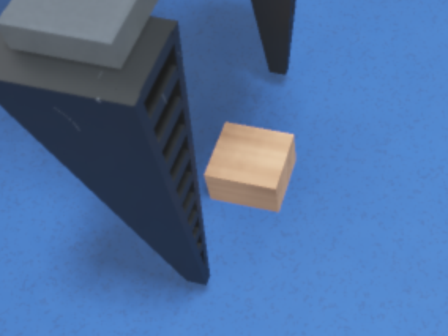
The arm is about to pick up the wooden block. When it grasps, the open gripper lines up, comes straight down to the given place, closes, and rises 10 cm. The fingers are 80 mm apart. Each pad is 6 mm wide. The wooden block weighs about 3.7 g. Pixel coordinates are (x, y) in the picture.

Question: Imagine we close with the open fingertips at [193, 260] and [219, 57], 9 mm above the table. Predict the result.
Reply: It slips out as the fingers close.
